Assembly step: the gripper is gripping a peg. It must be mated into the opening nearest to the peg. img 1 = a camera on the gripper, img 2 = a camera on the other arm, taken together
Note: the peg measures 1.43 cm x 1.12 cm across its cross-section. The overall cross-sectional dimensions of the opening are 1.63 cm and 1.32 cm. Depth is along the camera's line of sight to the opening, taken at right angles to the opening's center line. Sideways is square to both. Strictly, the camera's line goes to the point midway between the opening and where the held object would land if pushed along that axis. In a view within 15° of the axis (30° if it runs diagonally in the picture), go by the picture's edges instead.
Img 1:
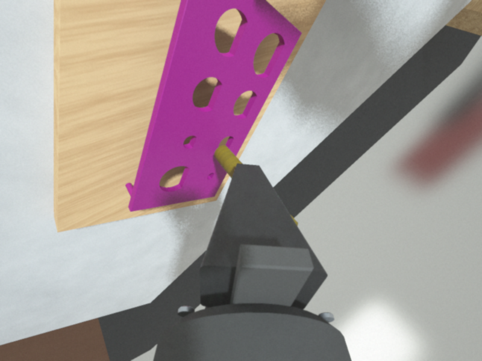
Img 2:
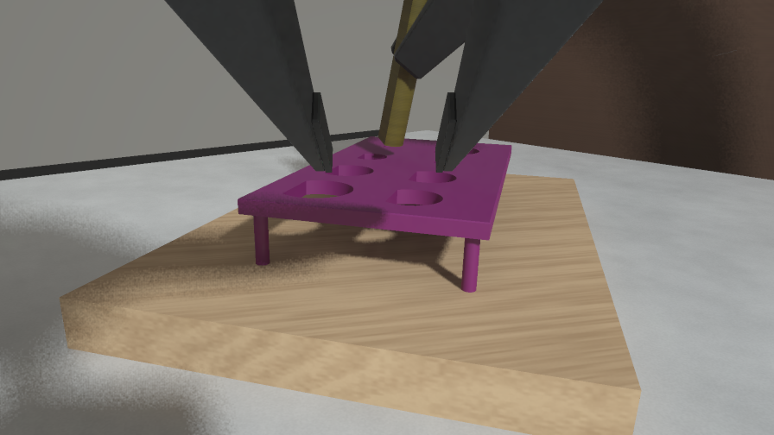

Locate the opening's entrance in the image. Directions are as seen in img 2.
(370, 156)
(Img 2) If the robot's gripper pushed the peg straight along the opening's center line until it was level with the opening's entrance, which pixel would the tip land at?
(388, 156)
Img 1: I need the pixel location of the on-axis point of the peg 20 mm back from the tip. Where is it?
(233, 166)
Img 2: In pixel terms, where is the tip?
(388, 141)
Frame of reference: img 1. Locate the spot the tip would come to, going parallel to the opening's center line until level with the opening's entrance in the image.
(217, 147)
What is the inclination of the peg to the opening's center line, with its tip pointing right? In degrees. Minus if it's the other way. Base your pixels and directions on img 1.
0.6
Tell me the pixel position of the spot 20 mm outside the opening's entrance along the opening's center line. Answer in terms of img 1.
(240, 158)
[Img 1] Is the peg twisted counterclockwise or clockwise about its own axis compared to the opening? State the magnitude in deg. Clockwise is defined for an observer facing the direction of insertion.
counterclockwise, 32.3°
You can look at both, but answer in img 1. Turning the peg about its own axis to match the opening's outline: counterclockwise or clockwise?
clockwise
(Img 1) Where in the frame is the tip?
(222, 153)
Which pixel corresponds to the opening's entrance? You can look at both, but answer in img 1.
(226, 144)
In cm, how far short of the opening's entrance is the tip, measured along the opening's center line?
0.73 cm
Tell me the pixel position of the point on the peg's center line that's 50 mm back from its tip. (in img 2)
(409, 36)
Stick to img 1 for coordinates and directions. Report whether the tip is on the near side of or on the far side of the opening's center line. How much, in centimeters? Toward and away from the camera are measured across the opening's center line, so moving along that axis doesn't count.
near side, 0.49 cm
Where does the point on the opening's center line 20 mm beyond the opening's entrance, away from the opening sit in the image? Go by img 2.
(371, 115)
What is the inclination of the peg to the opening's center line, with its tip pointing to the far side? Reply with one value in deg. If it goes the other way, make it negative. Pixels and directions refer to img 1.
12.8
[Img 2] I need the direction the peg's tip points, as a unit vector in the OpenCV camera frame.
[-0.18, 0.88, 0.44]
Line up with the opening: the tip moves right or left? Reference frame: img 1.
right
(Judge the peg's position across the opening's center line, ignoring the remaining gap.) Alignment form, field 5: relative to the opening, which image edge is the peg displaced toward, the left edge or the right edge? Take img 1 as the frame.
Left edge
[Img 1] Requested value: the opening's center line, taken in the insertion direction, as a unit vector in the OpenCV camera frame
[-0.59, -0.66, 0.47]
